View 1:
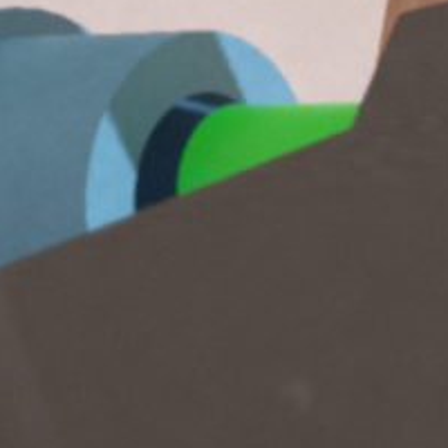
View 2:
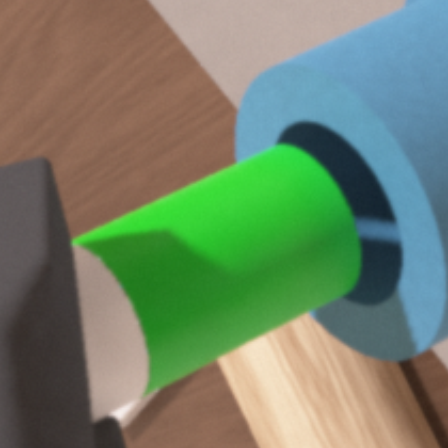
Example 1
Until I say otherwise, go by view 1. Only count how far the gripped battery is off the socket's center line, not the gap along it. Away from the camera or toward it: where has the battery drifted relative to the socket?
Away from it
